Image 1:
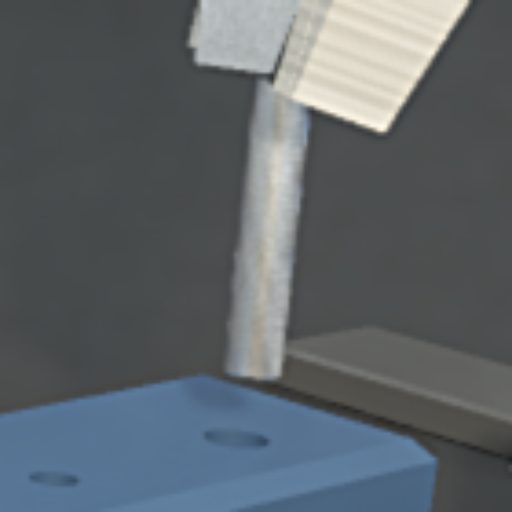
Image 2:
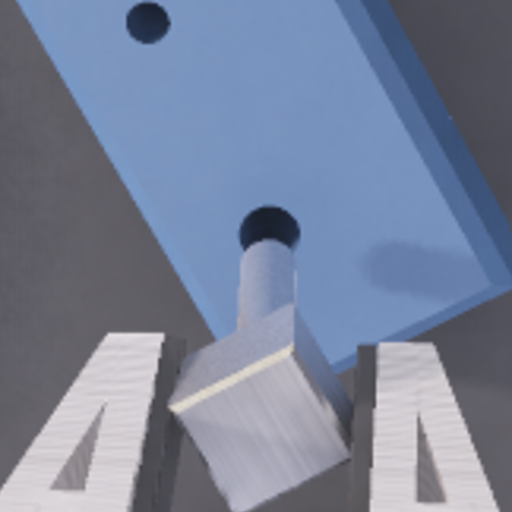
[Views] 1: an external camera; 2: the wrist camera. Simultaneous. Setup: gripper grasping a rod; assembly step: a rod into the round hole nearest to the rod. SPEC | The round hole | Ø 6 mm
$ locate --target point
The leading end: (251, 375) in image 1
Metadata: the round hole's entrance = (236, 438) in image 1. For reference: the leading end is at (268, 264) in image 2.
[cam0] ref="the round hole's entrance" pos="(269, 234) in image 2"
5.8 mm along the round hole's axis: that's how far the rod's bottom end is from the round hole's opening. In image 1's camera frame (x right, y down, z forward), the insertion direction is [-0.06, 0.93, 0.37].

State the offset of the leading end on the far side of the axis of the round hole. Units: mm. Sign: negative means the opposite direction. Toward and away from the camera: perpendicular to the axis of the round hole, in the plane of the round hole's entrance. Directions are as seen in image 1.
0.6
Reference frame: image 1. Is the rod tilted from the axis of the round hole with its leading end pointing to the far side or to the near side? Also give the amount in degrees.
Near side, 4°
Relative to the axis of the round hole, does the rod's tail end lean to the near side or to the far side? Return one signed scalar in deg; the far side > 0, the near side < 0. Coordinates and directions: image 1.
4
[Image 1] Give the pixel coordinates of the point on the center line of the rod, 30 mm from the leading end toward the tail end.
(288, 35)
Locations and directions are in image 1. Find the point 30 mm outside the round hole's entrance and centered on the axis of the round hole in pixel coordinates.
(275, 106)
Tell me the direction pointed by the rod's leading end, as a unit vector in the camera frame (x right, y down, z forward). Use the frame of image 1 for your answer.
[-0.06, 0.95, 0.31]
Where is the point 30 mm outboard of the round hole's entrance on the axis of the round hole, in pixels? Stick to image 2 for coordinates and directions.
(243, 357)
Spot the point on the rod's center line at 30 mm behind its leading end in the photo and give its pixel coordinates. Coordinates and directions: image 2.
(265, 401)
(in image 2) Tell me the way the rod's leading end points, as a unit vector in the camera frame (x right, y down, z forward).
[-0.09, -0.24, 0.97]
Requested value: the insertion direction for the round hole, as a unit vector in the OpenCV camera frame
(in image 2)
[-0.03, -0.23, 0.97]
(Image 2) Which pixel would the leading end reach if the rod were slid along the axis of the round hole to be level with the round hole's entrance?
(272, 243)
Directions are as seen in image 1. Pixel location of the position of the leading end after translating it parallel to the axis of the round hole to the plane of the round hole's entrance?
(244, 437)
